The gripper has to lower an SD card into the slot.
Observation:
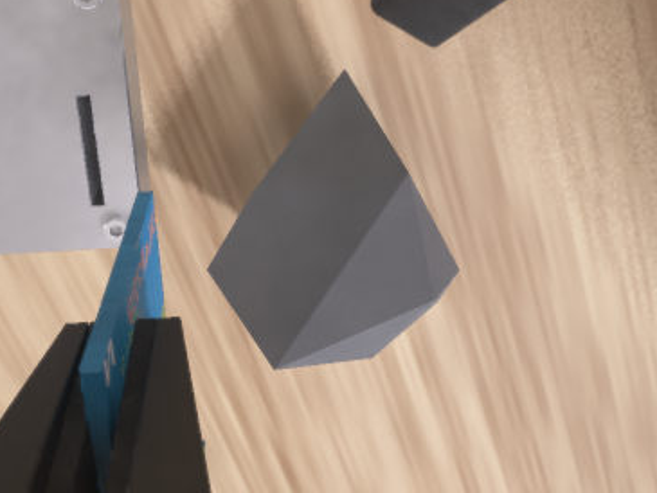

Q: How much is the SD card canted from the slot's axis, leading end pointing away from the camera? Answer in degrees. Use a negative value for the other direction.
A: -1.3
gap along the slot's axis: 41 mm
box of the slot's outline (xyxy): [76, 96, 104, 206]
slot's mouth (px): (90, 153)

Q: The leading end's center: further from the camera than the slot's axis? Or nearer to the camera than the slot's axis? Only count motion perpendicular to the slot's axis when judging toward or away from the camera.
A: nearer

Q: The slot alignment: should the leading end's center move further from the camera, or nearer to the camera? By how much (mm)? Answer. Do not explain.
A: further, 7 mm

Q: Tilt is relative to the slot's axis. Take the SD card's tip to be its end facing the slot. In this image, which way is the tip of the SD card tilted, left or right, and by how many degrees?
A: Right, 2.3 degrees

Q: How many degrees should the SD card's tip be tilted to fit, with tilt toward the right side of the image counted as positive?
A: -2.3°
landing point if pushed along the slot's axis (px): (173, 143)
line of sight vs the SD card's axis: 36.7°
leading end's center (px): (153, 265)
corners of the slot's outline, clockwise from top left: (76, 96), (89, 96), (104, 206), (91, 206)
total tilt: 2.7°
